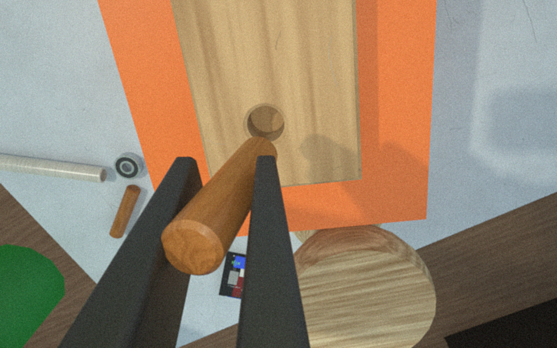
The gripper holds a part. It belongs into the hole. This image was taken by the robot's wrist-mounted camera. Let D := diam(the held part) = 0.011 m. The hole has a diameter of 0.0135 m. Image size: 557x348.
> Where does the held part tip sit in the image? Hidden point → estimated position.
(259, 153)
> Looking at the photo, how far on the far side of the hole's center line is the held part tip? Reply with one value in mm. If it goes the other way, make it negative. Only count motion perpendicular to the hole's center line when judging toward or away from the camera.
1
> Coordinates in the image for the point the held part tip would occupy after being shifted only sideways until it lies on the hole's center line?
(259, 151)
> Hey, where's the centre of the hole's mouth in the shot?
(265, 125)
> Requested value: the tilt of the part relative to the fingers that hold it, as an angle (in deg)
22 degrees
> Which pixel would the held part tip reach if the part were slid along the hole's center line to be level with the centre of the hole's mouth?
(265, 127)
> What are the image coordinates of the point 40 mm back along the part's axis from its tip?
(208, 225)
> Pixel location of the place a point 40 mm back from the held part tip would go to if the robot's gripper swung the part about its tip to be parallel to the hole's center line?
(241, 229)
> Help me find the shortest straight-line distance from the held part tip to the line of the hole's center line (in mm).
1 mm
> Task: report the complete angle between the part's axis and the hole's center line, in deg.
9 degrees
